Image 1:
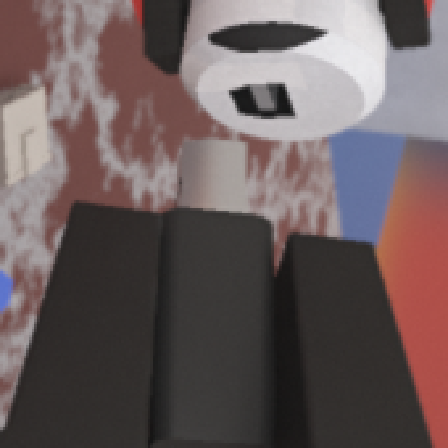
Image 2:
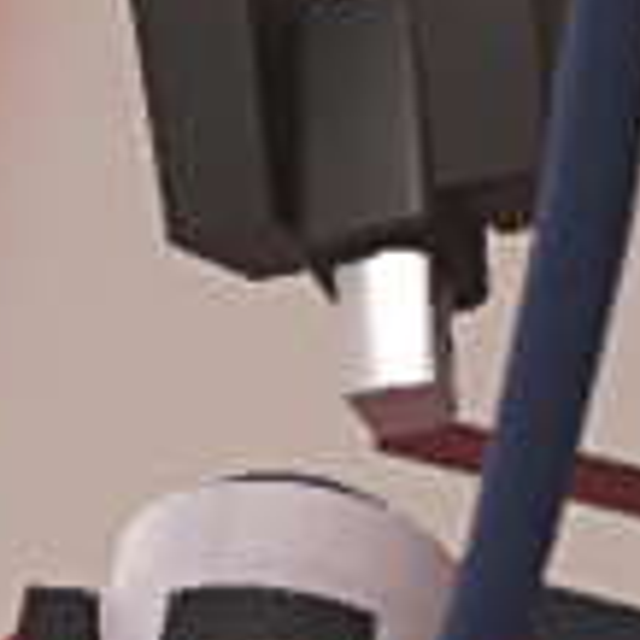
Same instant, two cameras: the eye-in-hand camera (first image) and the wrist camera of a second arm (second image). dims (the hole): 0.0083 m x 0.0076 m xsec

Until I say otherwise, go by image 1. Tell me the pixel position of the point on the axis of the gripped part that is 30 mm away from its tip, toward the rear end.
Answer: (206,391)

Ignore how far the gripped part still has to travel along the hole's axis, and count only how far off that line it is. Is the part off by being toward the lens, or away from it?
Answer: Toward the lens, 3.9 mm.

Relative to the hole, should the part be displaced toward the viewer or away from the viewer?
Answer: Away from the viewer

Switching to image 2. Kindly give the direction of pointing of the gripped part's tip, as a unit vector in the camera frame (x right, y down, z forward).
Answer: [-0.01, 0.90, -0.44]

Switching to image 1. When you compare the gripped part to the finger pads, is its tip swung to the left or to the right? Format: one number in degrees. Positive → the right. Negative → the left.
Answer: -3

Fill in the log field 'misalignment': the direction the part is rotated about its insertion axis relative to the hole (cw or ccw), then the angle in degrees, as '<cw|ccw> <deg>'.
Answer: cw 24

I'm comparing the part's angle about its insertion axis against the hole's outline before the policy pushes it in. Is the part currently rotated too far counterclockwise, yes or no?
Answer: No.

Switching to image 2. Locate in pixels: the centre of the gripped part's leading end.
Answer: (401,410)

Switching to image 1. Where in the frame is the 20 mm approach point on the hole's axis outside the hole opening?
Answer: (246,243)

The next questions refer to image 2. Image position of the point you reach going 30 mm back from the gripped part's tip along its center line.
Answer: (387,103)

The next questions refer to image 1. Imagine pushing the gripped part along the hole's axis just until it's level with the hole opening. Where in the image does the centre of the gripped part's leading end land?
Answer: (220,80)

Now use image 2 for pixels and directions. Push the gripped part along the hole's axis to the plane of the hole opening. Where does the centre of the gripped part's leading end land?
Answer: (387,530)

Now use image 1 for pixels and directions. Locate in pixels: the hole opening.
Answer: (261,101)

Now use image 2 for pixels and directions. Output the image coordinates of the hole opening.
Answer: (328,560)

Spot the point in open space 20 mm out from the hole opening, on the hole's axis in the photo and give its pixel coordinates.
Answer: (357,354)

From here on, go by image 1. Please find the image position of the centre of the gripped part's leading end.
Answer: (209,157)

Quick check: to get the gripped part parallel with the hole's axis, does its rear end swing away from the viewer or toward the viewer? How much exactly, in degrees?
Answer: away, 9 degrees

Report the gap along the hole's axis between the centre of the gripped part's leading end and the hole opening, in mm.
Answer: 11.0 mm
